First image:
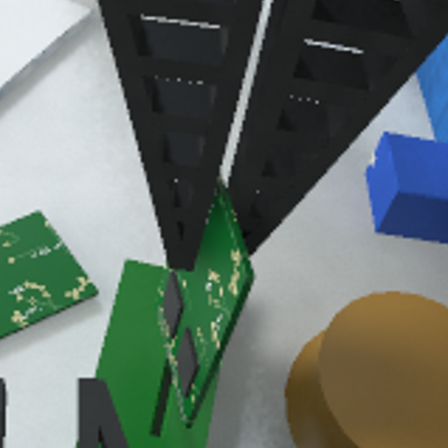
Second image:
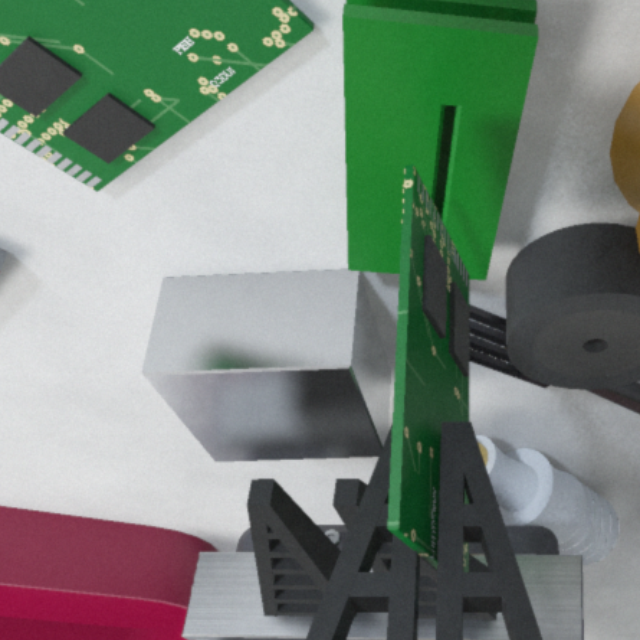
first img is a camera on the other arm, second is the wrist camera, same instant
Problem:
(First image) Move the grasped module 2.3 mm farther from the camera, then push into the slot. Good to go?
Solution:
Not yet. Swing the grasped module's rear end 3 deg farther from the camera, pivoting on its leading end. Twist it 23 deg clockwise, as seen from its rear end. Then make that move, and slide it straight in.
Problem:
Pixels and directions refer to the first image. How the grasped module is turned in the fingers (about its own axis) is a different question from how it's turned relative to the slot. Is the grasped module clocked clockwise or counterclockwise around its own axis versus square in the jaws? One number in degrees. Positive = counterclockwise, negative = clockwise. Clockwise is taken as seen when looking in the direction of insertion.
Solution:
+16
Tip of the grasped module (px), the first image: [172, 364]
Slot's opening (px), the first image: [169, 374]
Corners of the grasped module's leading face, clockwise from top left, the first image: [155, 304], [161, 304], [191, 428], [184, 429]
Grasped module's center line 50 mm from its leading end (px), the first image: [212, 235]
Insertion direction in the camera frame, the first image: [-0.05, 0.51, 0.86]
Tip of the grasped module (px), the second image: [440, 224]
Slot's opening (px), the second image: [442, 179]
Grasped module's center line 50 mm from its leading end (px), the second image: [434, 489]
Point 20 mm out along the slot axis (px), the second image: [440, 267]
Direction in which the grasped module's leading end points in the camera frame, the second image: [0.00, -0.89, 0.45]
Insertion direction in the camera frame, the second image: [0.00, -0.87, 0.49]
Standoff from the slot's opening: 8.9 mm
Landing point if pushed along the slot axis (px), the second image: [441, 187]
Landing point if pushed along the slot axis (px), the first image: [167, 382]
